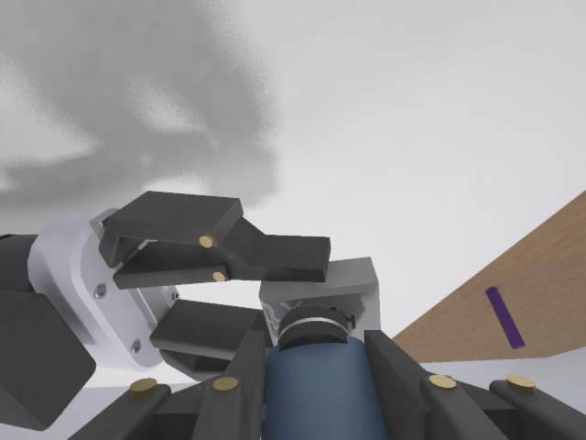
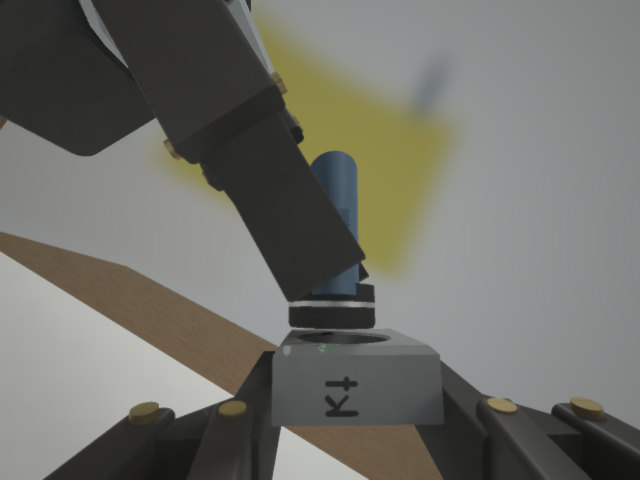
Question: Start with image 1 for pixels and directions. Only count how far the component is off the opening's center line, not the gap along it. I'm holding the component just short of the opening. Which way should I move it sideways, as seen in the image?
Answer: Right.
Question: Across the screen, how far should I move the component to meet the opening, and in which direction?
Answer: 0.8 mm to the right
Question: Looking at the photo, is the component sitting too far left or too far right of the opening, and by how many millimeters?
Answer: Too far left, 0.8 mm
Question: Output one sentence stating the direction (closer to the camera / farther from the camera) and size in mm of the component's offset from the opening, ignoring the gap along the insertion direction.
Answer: The component is 3.2 mm closer to the camera.
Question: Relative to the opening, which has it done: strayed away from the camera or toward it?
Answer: toward
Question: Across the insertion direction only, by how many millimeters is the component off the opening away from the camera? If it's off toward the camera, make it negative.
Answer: -3.2 mm
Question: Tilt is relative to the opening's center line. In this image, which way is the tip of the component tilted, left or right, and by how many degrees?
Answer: Left, 3 degrees
